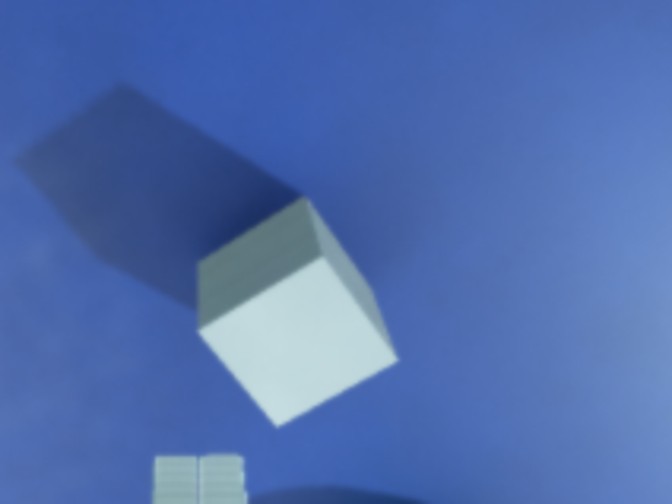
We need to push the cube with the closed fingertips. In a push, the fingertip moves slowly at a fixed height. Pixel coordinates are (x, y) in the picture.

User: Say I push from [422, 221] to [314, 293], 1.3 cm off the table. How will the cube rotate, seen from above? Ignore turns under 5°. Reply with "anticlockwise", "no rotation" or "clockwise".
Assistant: no rotation
